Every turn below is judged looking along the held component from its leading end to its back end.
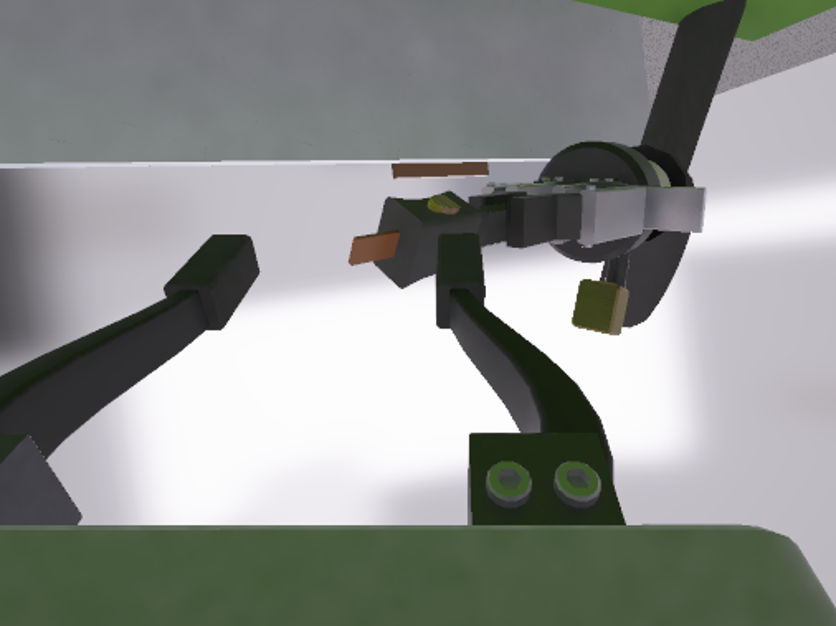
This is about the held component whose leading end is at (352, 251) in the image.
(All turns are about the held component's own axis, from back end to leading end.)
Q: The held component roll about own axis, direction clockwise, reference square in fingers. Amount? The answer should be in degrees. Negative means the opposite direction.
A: 25
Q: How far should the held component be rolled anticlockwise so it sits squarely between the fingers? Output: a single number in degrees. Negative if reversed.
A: 25
